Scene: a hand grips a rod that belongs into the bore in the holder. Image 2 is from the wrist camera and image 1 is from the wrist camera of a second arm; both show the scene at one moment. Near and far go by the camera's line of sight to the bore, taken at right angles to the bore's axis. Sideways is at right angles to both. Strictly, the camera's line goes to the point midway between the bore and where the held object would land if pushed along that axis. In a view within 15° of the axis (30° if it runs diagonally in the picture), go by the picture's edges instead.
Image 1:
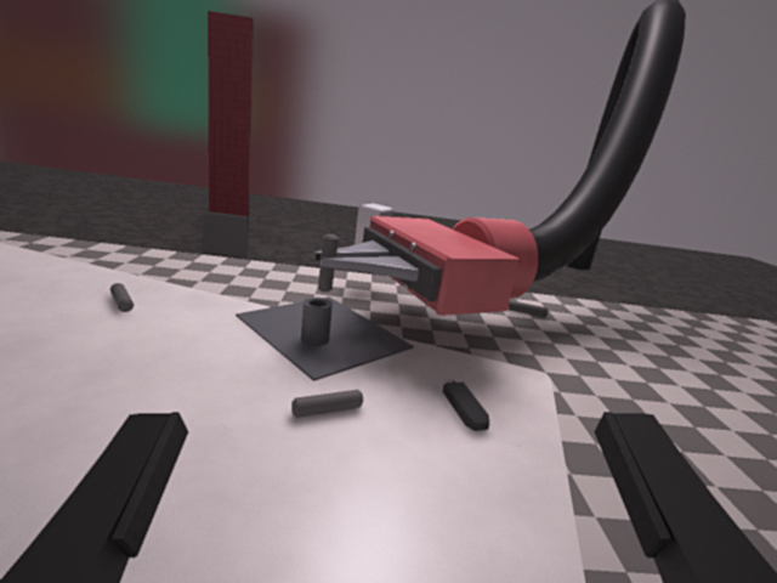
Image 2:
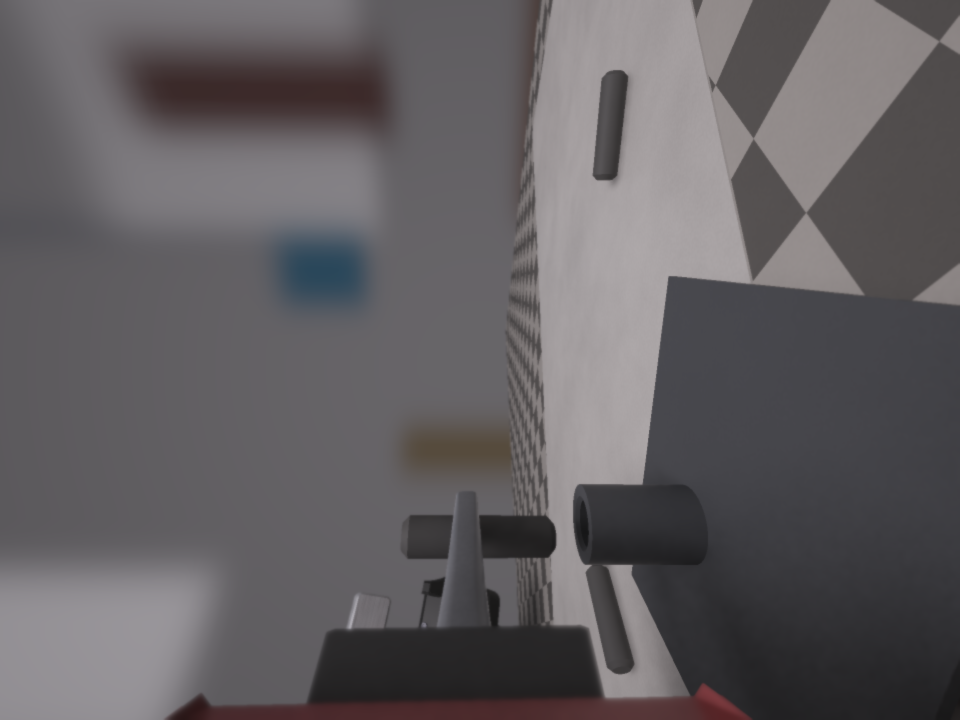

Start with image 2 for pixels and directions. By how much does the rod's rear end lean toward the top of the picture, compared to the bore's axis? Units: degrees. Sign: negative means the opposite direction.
0
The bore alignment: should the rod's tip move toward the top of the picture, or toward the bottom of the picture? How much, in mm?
Up, 3.2 mm
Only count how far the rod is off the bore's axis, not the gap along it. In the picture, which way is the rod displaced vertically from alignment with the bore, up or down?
Down
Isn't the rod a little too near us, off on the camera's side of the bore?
Yes
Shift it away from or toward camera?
Away
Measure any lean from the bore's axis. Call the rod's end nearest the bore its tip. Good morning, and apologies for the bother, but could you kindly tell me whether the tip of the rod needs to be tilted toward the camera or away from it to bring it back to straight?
Toward
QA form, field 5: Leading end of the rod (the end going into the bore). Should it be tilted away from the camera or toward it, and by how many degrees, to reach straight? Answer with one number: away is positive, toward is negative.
-5°
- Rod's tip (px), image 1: (324, 290)
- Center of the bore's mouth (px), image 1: (318, 302)
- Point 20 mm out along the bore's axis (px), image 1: (320, 275)
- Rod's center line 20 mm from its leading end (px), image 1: (328, 262)
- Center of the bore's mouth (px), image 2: (581, 523)
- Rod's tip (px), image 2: (553, 536)
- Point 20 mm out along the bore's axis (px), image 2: (507, 522)
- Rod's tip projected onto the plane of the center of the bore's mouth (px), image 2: (585, 536)
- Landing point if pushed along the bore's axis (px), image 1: (323, 302)
